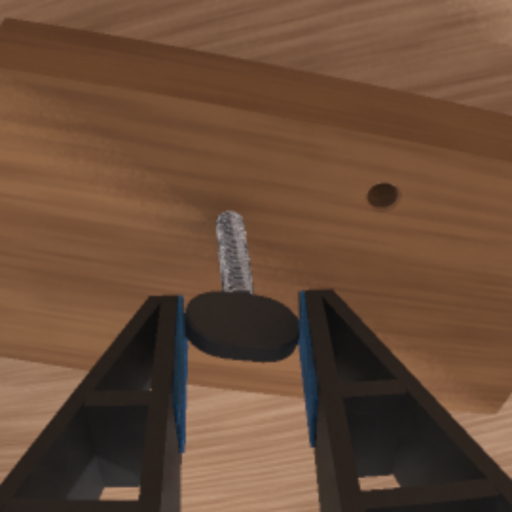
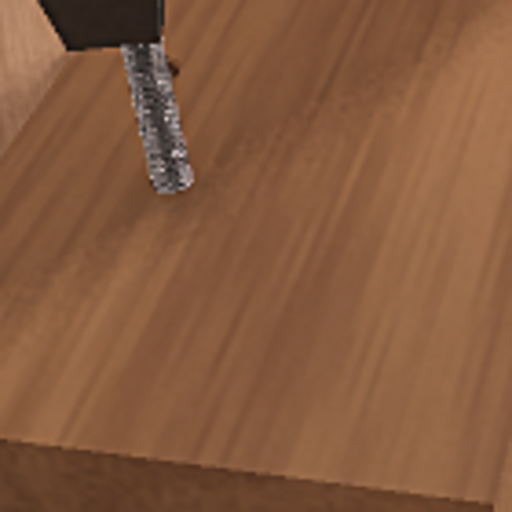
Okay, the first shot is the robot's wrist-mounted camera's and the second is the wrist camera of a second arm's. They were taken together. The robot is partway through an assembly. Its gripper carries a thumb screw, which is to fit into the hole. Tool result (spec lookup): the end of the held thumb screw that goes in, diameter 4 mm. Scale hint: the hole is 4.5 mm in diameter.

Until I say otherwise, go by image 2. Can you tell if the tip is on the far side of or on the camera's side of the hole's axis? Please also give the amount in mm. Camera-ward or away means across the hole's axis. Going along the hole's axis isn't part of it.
Camera's side, 21.9 mm
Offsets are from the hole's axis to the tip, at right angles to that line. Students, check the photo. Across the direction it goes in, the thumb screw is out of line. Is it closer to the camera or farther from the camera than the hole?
Closer
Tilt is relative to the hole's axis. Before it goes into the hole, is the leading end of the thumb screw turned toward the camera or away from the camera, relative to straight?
toward
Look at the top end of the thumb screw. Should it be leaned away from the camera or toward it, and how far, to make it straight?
Toward the camera, 4 degrees
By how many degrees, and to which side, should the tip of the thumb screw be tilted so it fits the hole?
6° to the left
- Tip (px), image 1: (229, 221)
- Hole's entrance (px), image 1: (383, 197)
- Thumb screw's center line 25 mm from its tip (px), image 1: (244, 341)
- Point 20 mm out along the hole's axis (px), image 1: (408, 299)
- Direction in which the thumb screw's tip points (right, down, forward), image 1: [-0.11, -0.53, 0.84]
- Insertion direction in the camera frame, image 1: [-0.05, -0.62, 0.78]
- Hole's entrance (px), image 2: (157, 69)
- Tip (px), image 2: (172, 183)
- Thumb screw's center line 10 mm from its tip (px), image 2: (152, 93)
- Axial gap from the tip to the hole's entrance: 0.4 mm
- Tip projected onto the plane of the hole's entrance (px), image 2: (173, 186)
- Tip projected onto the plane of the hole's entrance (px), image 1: (229, 220)
